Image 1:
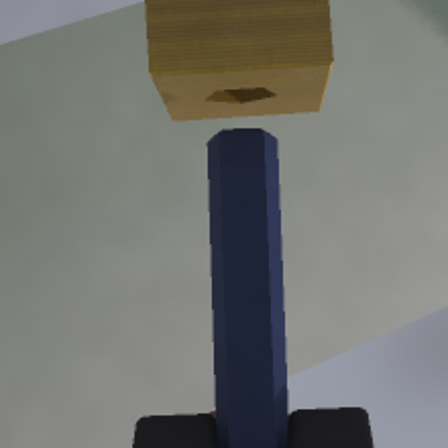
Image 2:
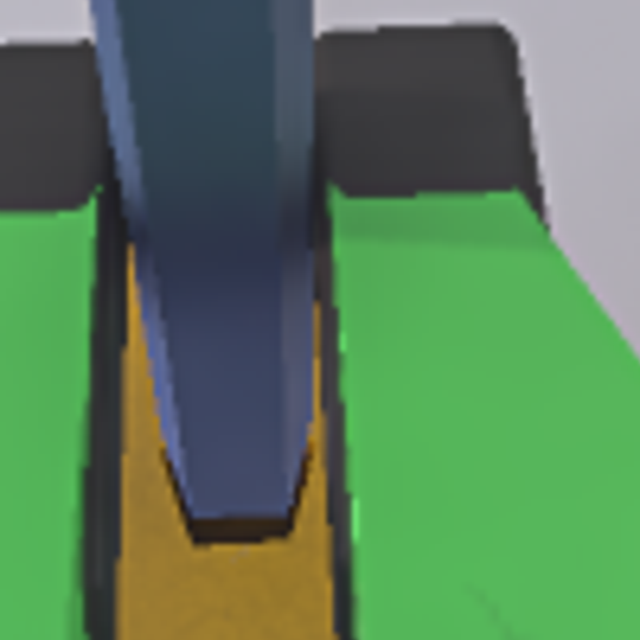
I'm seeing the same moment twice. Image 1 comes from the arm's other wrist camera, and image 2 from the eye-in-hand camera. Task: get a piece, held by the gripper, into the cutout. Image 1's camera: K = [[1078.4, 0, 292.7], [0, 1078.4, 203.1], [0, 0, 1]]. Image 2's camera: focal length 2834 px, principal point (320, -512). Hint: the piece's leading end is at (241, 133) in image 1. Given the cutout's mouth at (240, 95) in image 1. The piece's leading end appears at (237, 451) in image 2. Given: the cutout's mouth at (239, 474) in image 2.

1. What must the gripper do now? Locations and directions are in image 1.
It's lined up and straight, so guide it straight in.
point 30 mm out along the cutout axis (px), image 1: (257, 344)
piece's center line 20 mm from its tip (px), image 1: (247, 299)
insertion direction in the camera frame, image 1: [-0.07, -0.99, 0.10]
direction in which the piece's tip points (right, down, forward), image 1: [-0.04, -0.99, 0.13]
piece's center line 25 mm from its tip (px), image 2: (226, 318)
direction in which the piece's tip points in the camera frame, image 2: [0.00, 0.54, 0.84]
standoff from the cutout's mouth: 4.6 mm
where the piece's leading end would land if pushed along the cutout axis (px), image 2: (241, 474)
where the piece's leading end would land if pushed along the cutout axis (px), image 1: (239, 95)
